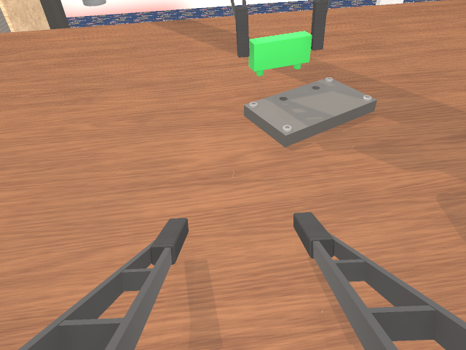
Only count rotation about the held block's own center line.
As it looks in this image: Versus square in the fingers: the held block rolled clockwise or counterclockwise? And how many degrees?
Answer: counterclockwise, 13°
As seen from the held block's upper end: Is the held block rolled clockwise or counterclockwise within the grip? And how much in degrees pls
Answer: counterclockwise, 13°
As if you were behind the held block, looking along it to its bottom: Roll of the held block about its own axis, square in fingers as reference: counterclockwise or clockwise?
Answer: counterclockwise
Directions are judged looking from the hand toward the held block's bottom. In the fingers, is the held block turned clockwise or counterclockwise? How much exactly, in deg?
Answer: counterclockwise, 13°
